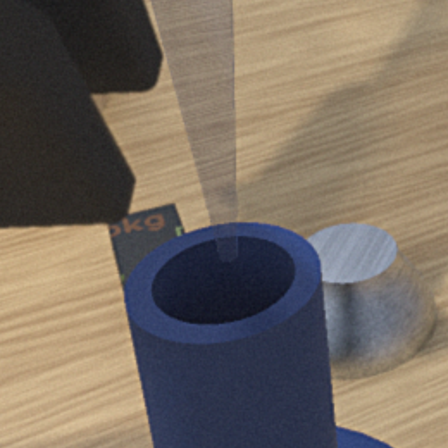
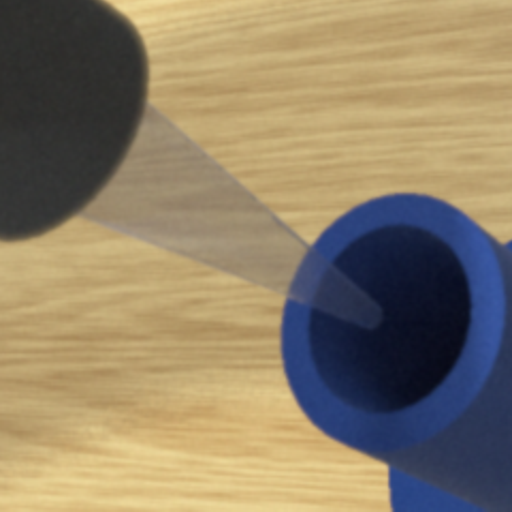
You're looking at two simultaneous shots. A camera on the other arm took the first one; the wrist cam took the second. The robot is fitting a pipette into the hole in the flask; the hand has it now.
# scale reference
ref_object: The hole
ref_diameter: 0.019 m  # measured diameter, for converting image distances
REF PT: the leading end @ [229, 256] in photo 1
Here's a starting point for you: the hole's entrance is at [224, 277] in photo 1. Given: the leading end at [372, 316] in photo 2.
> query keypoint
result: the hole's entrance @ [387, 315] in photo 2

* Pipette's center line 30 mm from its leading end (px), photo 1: [200, 54]
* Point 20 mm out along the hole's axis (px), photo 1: [206, 151]
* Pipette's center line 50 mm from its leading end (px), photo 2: [44, 115]
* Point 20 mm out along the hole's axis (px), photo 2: [285, 251]
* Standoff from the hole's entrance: 4.2 mm
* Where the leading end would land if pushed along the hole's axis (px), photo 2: [391, 328]
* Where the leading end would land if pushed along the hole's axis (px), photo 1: [232, 281]
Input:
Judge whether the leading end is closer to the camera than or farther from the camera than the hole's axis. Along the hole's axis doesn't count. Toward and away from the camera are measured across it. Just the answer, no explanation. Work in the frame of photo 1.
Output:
Closer
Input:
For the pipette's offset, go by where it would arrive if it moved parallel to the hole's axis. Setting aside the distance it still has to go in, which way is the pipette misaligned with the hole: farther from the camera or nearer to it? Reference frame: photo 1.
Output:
Nearer
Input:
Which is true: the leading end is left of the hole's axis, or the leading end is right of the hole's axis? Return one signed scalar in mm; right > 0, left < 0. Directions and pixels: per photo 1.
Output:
1.0
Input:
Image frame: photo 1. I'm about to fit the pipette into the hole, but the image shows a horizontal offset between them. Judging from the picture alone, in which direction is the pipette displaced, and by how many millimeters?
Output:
Right, 1.0 mm.
